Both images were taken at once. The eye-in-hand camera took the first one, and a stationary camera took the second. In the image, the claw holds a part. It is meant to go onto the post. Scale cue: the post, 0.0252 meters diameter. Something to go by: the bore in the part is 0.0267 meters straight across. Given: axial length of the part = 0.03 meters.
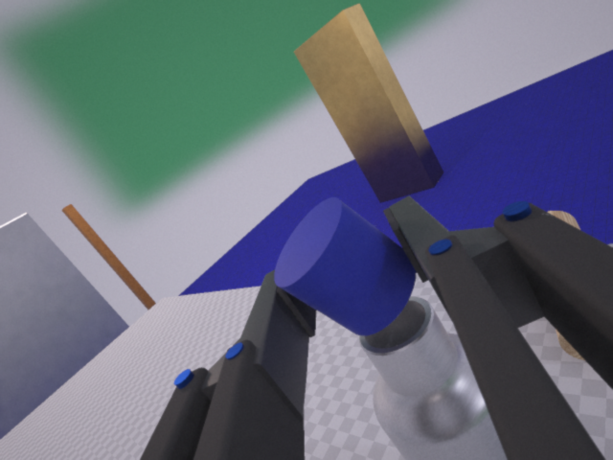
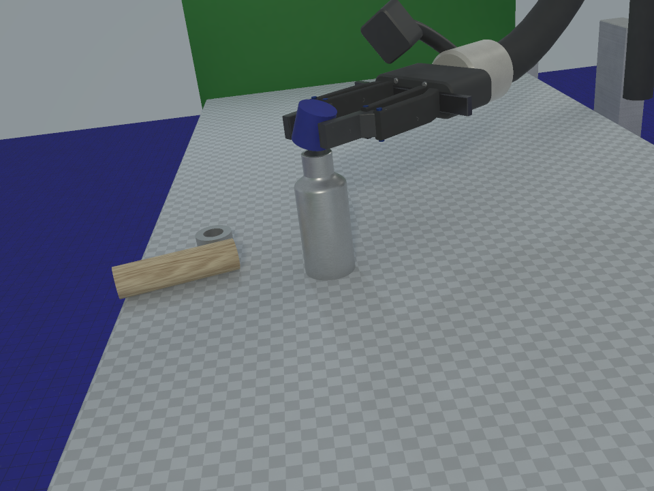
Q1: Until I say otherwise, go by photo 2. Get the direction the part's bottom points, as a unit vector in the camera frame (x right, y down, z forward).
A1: [-0.22, 0.80, 0.56]
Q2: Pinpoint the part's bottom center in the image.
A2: (310, 141)
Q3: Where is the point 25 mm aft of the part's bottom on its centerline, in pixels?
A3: (316, 113)
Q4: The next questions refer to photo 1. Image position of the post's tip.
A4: (393, 322)
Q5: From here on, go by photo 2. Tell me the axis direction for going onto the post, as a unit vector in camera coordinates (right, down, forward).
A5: [0.11, 0.89, 0.43]
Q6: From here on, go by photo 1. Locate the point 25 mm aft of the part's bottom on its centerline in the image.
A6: (318, 249)
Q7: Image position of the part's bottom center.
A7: (378, 291)
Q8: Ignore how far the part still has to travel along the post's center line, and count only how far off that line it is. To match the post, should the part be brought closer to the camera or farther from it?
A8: Closer
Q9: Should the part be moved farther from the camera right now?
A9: No
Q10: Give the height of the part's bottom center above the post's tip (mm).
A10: 9.7 mm
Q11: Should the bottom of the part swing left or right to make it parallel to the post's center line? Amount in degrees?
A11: Left, 20°
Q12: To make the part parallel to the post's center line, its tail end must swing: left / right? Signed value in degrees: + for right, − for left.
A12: 20
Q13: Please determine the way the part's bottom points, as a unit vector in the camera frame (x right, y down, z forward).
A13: [0.77, 0.54, 0.32]
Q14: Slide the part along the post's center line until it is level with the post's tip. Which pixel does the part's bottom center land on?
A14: (392, 313)
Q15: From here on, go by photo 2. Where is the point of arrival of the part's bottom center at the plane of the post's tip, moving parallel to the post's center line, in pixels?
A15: (311, 153)
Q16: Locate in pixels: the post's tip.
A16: (316, 152)
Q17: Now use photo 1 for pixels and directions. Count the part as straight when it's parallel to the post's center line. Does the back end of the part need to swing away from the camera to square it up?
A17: Yes
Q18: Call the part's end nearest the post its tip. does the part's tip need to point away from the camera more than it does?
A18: no
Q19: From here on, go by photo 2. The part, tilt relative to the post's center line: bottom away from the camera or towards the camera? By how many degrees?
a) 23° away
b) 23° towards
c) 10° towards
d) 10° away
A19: d
